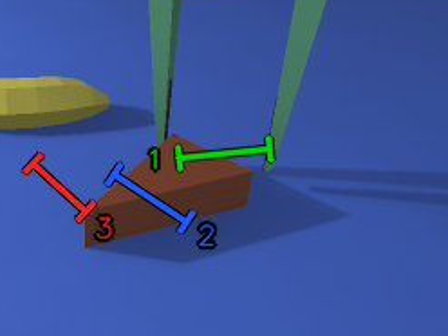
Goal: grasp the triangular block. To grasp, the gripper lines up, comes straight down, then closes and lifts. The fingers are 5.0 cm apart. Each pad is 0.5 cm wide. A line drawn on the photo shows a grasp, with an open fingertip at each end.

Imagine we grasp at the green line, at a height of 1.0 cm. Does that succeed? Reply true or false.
false
